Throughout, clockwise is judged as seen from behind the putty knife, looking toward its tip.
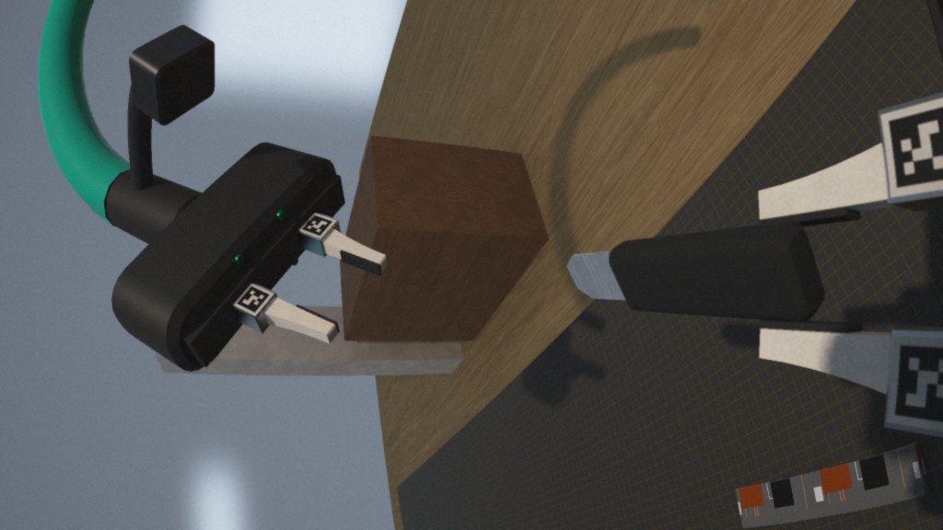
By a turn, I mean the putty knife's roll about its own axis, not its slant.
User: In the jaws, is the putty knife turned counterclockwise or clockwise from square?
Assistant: Counterclockwise
